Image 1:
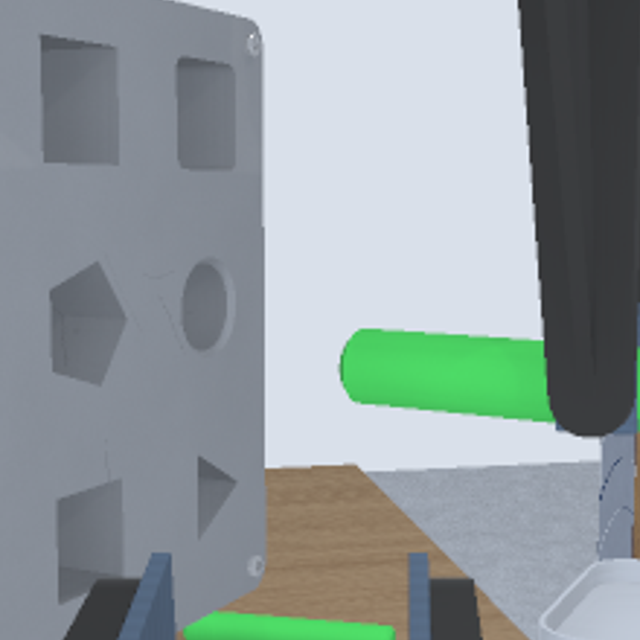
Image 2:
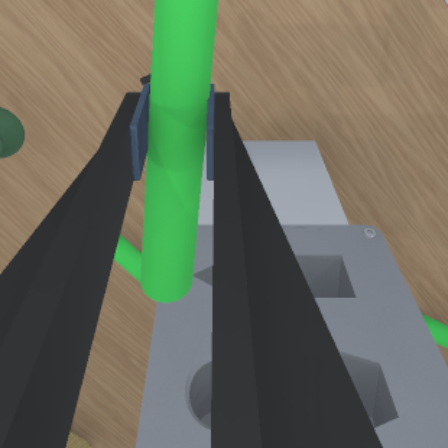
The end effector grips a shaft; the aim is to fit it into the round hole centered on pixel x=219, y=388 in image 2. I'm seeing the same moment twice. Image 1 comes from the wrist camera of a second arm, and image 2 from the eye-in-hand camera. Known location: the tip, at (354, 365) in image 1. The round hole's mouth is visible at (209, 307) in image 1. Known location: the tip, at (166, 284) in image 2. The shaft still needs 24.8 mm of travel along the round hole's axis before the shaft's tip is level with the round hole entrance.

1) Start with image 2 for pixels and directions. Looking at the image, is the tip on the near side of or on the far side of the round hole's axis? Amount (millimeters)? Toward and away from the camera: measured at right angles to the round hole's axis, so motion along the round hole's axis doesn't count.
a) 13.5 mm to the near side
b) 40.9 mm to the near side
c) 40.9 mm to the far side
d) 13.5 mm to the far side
d
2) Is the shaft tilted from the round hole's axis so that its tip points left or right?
Left
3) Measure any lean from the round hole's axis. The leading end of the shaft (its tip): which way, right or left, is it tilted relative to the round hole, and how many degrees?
Left, 5°
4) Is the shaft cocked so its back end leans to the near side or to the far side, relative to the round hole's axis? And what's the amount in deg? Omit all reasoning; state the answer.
0°
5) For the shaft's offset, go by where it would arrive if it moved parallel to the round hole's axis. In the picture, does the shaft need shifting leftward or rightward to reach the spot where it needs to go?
It needs shifting rightward.
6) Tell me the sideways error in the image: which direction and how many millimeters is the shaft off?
Left, 15.3 mm
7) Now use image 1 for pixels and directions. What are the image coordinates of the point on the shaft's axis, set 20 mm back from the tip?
(439, 372)
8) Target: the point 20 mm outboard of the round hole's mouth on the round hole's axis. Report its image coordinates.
(296, 311)
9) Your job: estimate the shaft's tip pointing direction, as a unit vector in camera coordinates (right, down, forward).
[-0.87, -0.06, 0.48]
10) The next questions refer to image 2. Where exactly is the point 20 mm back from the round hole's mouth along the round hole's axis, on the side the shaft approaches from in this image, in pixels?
(220, 336)
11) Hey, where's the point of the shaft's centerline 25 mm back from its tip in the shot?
(171, 215)
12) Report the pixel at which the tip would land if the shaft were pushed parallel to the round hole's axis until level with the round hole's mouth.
(168, 345)
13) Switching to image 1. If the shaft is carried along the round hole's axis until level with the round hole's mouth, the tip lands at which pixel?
(251, 357)
